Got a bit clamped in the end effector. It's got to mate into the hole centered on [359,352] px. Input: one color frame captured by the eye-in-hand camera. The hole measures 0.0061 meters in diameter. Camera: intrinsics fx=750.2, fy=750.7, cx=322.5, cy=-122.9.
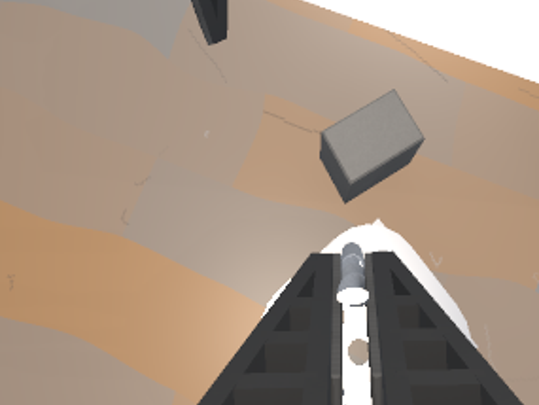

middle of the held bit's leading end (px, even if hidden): (351, 254)
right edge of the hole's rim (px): (370, 352)
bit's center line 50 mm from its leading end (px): (352, 280)
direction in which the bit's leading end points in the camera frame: [0.03, 0.36, 0.93]
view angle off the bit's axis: 5.5 degrees

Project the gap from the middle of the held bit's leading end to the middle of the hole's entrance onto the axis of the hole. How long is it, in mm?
Can't tell exactly when looking along the axis: about 0 to 19 mm. A side view would settle it.
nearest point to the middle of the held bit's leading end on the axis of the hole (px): (361, 354)
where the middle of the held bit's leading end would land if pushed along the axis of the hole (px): (349, 257)

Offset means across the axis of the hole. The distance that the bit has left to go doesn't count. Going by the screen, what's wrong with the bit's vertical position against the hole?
It's high

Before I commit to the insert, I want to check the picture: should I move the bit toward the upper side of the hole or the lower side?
Move it toward the lower side in the picture.

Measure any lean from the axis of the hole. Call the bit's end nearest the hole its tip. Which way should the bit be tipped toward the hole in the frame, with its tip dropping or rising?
dropping

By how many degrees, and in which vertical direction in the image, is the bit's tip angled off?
9.2° up

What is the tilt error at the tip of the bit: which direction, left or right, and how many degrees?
Right, 2.5°

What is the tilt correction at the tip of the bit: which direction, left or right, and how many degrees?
Left, 2.5°
